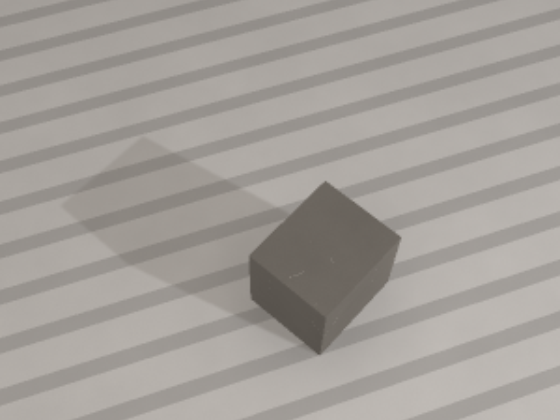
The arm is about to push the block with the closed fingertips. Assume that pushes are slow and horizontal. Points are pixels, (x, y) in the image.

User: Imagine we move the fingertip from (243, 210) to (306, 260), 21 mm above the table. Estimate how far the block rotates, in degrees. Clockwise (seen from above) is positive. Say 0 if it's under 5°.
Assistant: 0

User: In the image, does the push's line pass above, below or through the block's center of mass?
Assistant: Through it

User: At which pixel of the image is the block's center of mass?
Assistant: (322, 269)

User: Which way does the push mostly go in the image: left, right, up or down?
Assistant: right
